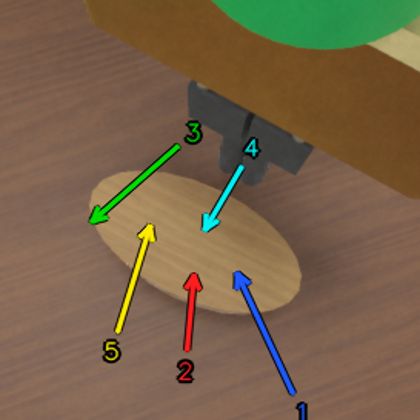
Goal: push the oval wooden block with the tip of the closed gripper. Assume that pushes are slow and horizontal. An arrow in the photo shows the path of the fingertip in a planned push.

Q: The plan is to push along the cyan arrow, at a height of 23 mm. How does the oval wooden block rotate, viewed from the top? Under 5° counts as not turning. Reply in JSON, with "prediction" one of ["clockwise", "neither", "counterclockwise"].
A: {"prediction": "neither"}
